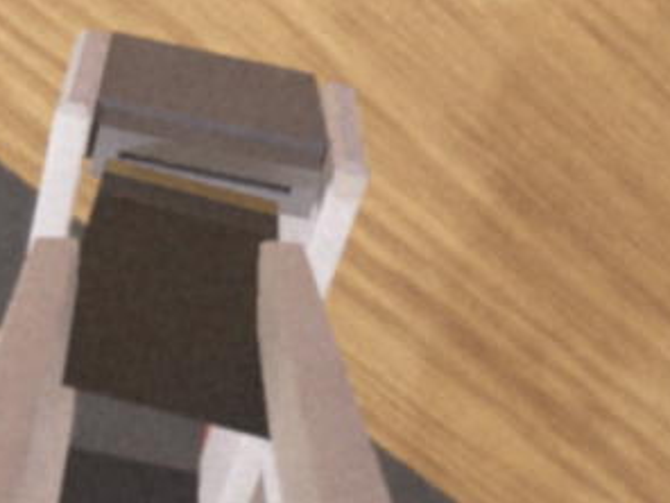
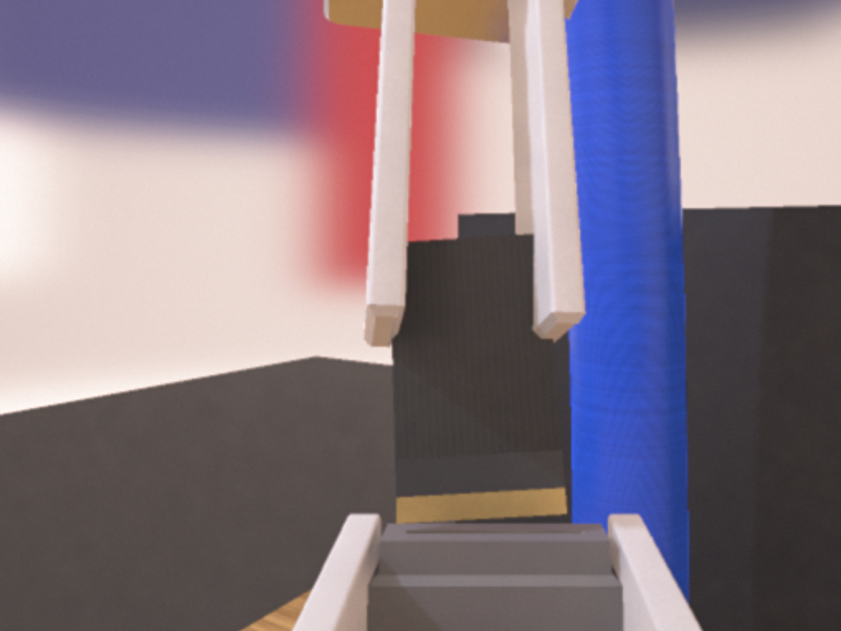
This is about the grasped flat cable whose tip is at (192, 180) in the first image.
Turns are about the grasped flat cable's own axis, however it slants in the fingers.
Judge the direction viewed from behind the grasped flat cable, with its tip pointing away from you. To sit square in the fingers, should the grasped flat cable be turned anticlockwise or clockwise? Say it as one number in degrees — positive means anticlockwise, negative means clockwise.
12

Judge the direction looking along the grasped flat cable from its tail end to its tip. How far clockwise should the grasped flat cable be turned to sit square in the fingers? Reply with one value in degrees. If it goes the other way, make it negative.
-12

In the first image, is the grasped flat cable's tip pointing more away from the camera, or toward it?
Away

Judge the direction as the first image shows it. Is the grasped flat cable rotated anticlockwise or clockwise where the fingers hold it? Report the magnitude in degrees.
Clockwise, 12°
